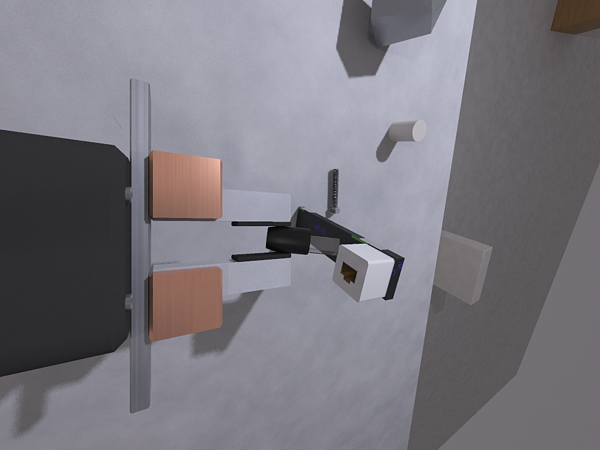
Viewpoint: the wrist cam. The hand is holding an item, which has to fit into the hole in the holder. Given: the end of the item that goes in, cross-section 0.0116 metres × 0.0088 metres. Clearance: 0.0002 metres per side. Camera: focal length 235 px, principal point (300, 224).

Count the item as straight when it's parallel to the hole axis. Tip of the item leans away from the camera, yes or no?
No
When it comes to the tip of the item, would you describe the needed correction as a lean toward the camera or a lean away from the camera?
Away
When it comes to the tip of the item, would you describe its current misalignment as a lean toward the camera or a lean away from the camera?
Toward
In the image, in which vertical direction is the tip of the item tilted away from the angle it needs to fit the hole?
Down
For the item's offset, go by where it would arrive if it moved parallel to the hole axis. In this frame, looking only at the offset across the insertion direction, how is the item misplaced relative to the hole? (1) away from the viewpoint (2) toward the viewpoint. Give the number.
2
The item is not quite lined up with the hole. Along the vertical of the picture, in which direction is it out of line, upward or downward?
Upward
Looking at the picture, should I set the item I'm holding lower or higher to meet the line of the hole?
lower
